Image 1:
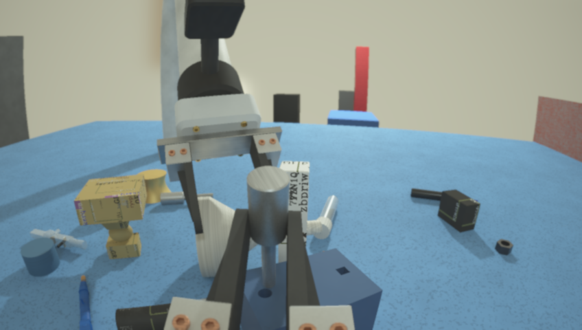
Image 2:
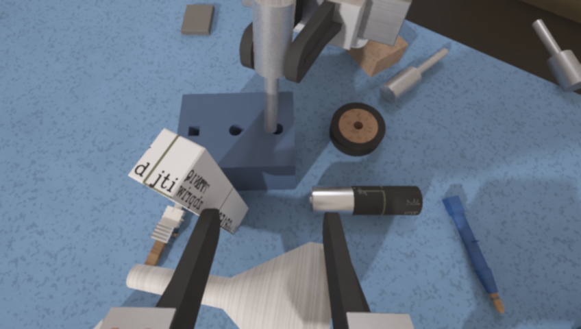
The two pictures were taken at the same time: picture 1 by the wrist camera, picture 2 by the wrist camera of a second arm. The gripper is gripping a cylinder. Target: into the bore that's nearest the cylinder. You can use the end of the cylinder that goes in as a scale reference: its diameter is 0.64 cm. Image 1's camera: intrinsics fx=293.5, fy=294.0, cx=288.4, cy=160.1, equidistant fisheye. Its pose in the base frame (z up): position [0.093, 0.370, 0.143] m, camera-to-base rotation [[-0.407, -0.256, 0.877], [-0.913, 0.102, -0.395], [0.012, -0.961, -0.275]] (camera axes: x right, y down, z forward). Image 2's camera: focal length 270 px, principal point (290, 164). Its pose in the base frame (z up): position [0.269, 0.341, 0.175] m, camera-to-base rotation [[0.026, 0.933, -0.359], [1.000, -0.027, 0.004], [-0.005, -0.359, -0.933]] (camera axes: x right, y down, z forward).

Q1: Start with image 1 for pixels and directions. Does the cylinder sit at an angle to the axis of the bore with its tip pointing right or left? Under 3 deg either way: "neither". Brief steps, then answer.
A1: Tip at (269, 282)
50 mm back along its center line: (268, 207)
If it were straight, that would be at (267, 188)
The difference has a component of 0.5 px right
At about 2.54 px/mm, that's 0.5 / 2.54 = 0.2 mm
Its top leans asin(0.2 / 50) = 0° that way
=> neither
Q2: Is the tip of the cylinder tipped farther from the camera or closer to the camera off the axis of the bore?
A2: farther
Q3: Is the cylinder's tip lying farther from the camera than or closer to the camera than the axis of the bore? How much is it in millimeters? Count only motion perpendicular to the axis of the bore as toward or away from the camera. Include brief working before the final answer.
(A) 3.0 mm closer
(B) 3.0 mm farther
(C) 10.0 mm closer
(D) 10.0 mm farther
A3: Image 1: tip at (269, 282), bore at (265, 293)
Image 2: tip at (270, 128), bore at (276, 128)
Let g be the gap along the axis, d the offset away from image 1's camera, and s the offset to the right in image 1
s ≈ 2.2 mm
In image 1 it looks 5.2 mm out along the axis: 0.75 g + 0.67 d - 0.01 s = 5.2
In image 2 it looks 0.5 mm out along the axis: 0.48 g - 0.8 d + 0.36 s = 0.5
Solving: g = 4.3 mm, d = 3.0 mm
=> B
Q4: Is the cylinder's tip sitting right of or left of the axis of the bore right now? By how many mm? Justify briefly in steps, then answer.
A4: Tip at (269, 282), bore at (265, 293)
Gap along the axis ≈ 4.3 mm
Pushed straight in, it lands at (269, 289)
Its miss has a component of 4.5 px right
Scale that way ≈ 2.03 px/mm
Offset = 4.5 / 2.03 = 2.2 mm
=> right, 2.2 mm
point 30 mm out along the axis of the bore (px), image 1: (263, 242)
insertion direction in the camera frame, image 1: [-0.01, 0.96, 0.28]
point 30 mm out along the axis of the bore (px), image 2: (273, 96)
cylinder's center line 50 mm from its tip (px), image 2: (273, 35)
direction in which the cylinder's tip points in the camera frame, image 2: [-0.08, 0.60, 0.80]
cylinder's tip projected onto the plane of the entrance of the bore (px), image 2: (271, 132)
